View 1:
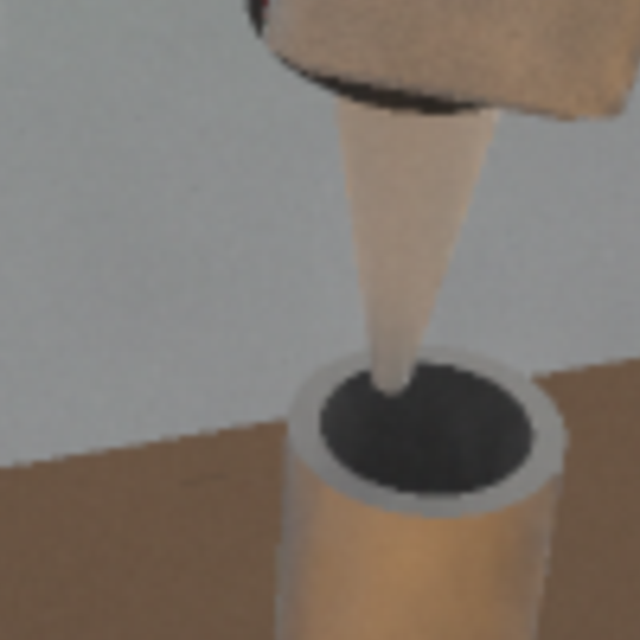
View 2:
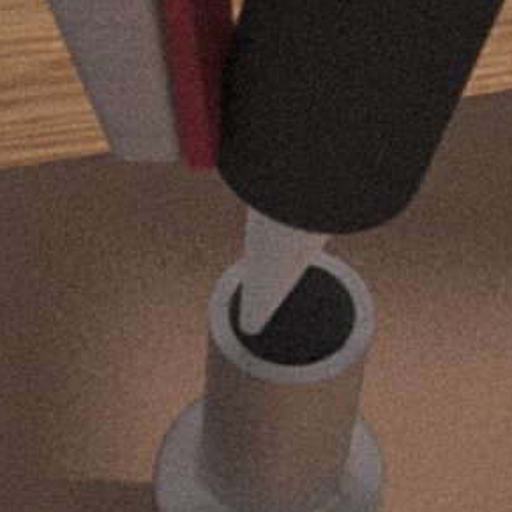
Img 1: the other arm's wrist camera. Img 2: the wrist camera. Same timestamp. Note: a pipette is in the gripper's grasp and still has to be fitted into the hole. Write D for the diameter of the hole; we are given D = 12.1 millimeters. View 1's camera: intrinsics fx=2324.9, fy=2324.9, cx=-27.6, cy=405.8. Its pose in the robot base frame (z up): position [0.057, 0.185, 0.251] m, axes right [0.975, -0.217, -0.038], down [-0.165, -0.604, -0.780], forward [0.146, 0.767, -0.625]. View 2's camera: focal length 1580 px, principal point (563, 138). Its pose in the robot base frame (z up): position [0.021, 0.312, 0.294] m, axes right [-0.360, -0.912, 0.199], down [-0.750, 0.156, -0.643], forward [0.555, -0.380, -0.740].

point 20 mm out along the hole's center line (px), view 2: (309, 182)
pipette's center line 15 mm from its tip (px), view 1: (408, 188)
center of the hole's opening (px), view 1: (425, 426)
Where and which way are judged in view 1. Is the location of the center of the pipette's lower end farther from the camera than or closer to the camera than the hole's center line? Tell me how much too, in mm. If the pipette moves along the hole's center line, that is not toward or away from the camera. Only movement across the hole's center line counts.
farther, 3.6 mm
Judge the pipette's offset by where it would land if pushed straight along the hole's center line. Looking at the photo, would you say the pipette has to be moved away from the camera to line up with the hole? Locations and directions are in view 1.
No
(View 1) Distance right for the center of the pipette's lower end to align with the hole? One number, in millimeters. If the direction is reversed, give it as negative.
+2.3
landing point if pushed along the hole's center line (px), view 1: (389, 384)
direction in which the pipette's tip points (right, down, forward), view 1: [0.06, 0.68, 0.73]
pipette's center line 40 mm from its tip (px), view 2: (354, 46)
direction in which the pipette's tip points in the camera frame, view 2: [-0.34, 0.61, 0.71]
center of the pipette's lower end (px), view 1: (390, 380)
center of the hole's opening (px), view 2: (292, 312)
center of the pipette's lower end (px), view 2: (250, 324)
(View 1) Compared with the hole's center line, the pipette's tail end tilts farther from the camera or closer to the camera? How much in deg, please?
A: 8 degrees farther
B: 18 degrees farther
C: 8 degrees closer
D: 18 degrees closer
C
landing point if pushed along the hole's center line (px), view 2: (250, 326)
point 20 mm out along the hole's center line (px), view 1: (457, 127)
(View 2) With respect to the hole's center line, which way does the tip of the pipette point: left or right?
left
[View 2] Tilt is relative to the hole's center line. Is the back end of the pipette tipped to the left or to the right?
right
